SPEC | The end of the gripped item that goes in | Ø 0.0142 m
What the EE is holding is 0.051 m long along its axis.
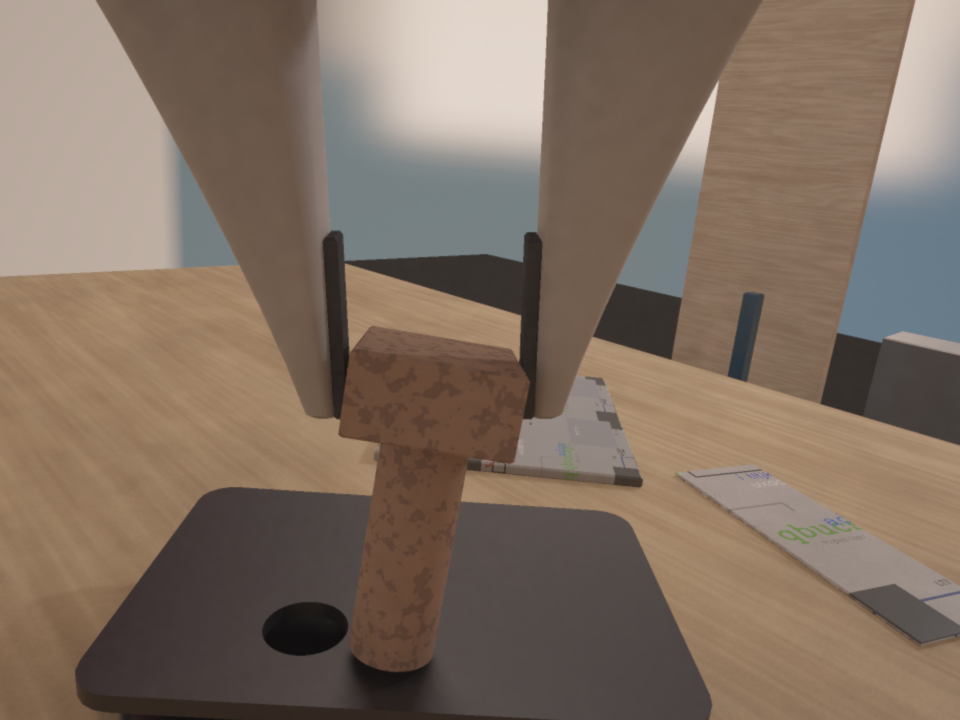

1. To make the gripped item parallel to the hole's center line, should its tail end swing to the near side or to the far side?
near side

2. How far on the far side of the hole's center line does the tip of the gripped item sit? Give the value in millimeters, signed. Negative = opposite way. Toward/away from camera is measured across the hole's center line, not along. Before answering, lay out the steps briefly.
Tip at (391, 645), hole at (305, 627)
Gap along the axis ≈ 1.2 mm
Pushed straight in, it lands at (391, 651)
Its miss has a component of 25.9 px to the near side
Scale that way ≈ 3.85 px/mm
Offset = 25.9 / 3.85 = 6.7 mm
So: -6.7

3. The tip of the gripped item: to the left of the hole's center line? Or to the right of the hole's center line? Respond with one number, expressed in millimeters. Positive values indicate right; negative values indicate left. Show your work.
Tip at (391, 645), hole at (305, 627)
Gap along the axis ≈ 1.2 mm
Pushed straight in, it lands at (391, 651)
Its miss has a component of 86.5 px right
Scale that way ≈ 5.95 px/mm
Offset = 86.5 / 5.95 = 14.5 mm
So: +14.5

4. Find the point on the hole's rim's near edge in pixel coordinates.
(302, 655)

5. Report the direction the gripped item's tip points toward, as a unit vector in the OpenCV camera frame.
[-0.17, 0.97, 0.18]

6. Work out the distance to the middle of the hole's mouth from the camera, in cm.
13.5 cm

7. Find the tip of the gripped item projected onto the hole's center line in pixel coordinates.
(305, 621)

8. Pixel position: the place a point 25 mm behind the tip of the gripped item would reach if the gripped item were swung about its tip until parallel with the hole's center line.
(399, 511)
